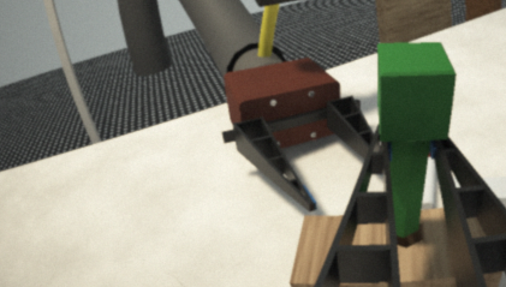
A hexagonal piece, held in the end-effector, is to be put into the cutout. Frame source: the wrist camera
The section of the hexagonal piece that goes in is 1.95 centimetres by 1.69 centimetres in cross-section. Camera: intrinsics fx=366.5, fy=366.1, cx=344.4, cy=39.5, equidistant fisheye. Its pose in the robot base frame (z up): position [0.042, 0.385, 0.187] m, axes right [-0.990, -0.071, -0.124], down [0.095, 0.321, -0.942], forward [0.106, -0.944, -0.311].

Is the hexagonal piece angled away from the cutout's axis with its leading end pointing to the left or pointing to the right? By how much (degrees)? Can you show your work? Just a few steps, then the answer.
Leading end at (401, 224)
50 mm back along its center line: (407, 158)
If it were straight, that would be at (397, 153)
The difference has a component of 9.7 px to the right
At about 2.16 px/mm, that's 9.7 / 2.16 = 4.5 mm
Its back end leans asin(4.5 / 50) = 5° that way, so its leading end points to the left
Answer: left, 5°
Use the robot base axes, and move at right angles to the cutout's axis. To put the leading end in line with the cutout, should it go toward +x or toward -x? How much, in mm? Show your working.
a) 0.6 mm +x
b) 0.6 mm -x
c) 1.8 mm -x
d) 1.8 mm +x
Move to the right ≈ 1.8 mm, along [-1.00, 0.02, 0.00]
Move away from the viewer ≈ -0.1 mm, along [-0.02, -1.00, 0.00]
x: 1.8 × -1.0 + -0.1 × -0.02 = -1.8 mm
Answer: c
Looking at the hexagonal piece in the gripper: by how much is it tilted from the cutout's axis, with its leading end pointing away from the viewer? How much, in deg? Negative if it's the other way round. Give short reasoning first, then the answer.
Leading end at (401, 224)
50 mm back along its center line: (407, 158)
If it were straight, that would be at (397, 153)
The difference has a component of 5.2 px toward the viewer
At about 1.28 px/mm, that's 5.2 / 1.28 = 4.1 mm
Its back end leans asin(4.1 / 50) = 5° that way, so its leading end points away from the viewer
Answer: +5
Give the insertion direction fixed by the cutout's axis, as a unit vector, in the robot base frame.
[0.00, 0.00, -1.00]
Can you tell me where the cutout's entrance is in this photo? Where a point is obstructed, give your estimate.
(405, 232)
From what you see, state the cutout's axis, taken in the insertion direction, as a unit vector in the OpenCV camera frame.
[0.12, 0.94, 0.31]
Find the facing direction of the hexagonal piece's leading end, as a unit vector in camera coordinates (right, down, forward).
[0.04, 0.92, 0.40]
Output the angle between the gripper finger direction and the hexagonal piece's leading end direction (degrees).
90°
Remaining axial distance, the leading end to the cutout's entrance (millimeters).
7.1 mm
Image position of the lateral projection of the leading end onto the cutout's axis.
(405, 224)
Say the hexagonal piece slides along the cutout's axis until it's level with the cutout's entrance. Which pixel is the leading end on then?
(402, 233)
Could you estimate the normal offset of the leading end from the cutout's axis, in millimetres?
1.8 mm
